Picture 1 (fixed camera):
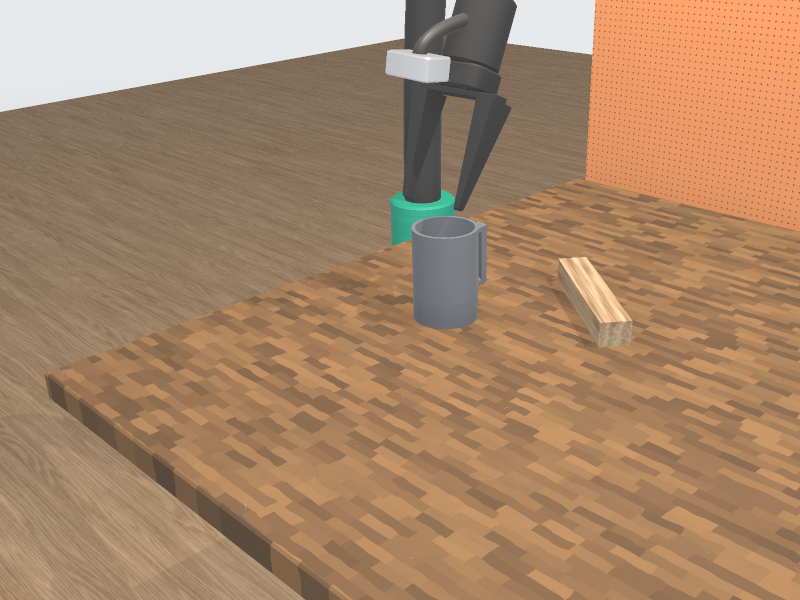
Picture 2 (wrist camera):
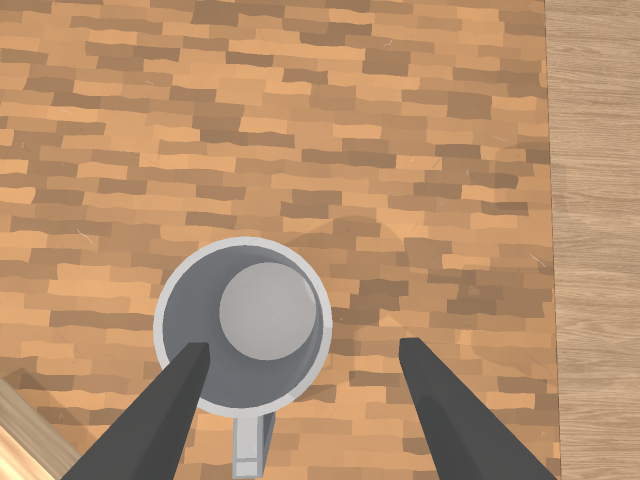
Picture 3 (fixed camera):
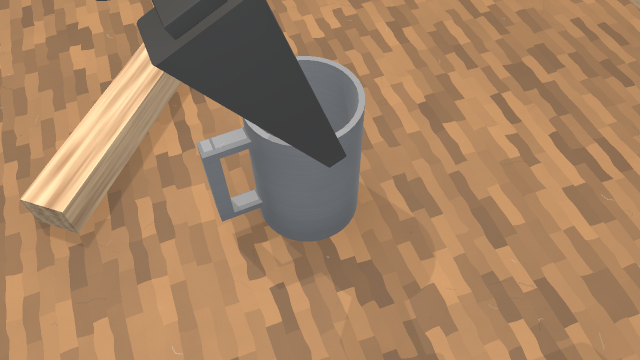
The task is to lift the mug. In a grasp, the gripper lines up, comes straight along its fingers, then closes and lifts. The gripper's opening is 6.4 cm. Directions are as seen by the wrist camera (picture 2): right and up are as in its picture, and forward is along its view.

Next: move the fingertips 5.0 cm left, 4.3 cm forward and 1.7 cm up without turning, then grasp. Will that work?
Yes

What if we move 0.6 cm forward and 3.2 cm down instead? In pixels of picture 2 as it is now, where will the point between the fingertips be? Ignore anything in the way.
(306, 434)

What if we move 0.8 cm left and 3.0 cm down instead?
(281, 437)

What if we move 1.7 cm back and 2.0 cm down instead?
(303, 434)

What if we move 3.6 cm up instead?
(305, 244)
